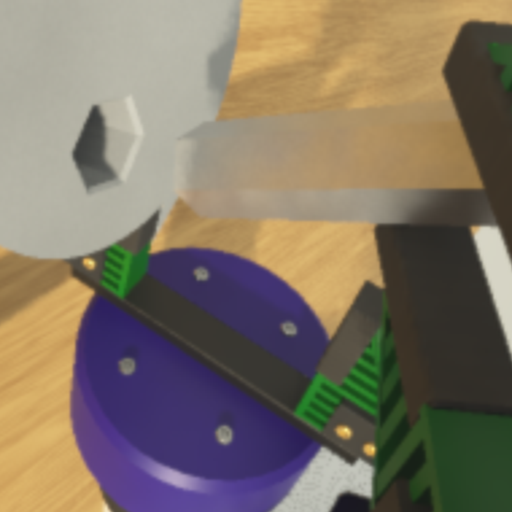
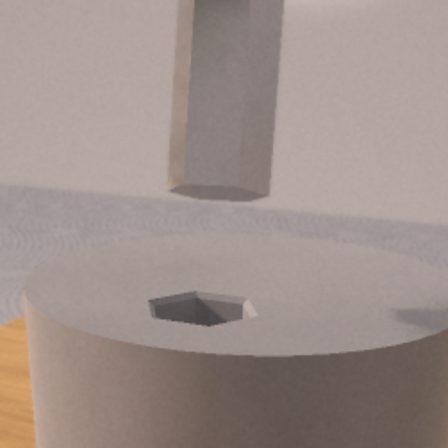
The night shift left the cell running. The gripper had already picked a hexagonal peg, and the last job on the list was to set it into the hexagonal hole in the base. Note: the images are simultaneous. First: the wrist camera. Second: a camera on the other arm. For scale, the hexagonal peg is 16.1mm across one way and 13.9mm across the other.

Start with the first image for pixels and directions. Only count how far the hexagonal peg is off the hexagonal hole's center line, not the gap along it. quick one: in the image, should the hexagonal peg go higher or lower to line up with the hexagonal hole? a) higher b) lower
b
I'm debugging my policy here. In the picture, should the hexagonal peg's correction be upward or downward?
Downward
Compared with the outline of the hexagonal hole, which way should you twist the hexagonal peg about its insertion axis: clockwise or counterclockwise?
Twist it clockwise.
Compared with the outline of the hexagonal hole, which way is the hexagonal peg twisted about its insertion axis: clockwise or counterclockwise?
It's twisted counterclockwise.
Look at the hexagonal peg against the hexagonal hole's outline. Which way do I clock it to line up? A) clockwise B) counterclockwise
A
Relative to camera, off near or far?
Far
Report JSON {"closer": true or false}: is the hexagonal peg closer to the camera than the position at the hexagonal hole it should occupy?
{"closer": false}
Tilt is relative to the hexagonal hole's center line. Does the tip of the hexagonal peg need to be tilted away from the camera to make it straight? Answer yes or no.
no
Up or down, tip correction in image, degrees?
Up 15°
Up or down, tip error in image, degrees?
Down 15°
